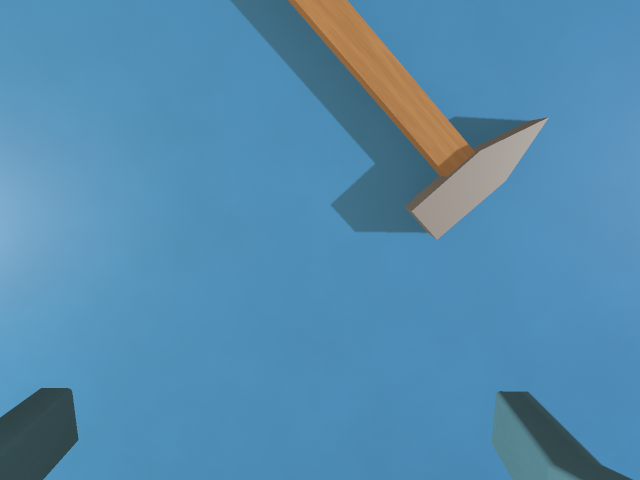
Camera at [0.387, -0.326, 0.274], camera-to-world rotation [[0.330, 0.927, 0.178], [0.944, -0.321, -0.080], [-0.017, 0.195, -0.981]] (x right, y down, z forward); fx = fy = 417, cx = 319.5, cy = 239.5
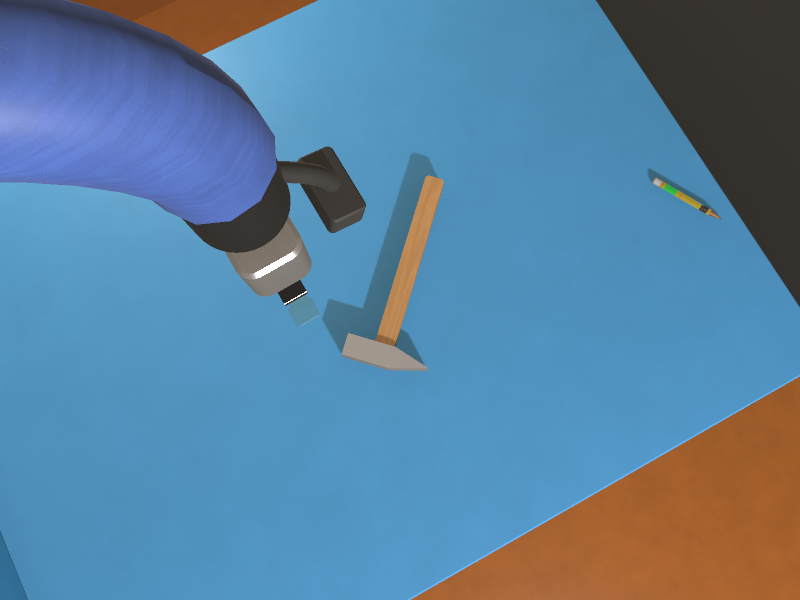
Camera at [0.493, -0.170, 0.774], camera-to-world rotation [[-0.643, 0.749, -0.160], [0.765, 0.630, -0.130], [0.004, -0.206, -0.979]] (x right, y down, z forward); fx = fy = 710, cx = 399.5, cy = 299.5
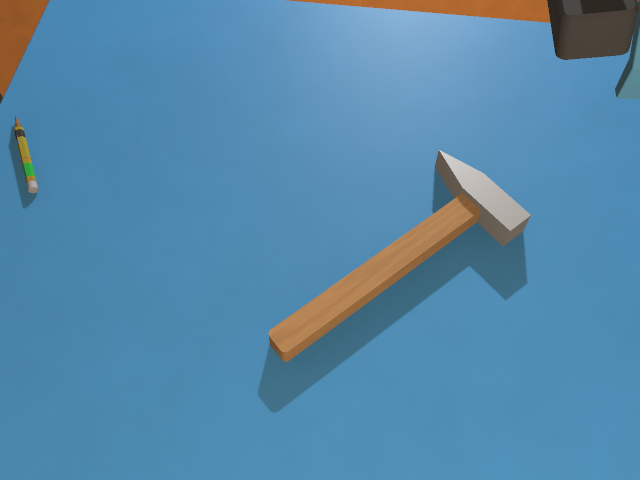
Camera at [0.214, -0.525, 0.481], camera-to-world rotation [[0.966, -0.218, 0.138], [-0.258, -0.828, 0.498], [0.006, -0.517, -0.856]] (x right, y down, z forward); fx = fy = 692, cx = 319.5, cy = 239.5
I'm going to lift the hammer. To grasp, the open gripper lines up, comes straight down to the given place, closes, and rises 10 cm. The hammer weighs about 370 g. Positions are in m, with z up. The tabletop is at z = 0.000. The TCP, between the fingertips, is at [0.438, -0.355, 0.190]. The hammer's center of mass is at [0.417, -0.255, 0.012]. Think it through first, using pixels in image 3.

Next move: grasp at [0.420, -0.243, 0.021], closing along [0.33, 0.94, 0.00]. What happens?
Open fingertips: [474, 240] and [469, 145]
Their height above the table: 0.021 m
Way in: clear.
The fingers overlap it by 0.003 m from their tips.
Width at the pads: 0.039 m
Once gripped, the pads press on it about 10° from head-on.
Weight: about 370 g
Center of mass: [471, 209], 0.019 m horizontally from the middle of where it's gripped
The pads can hold that.
Answer: It's held firmly, and lifts cleanly.
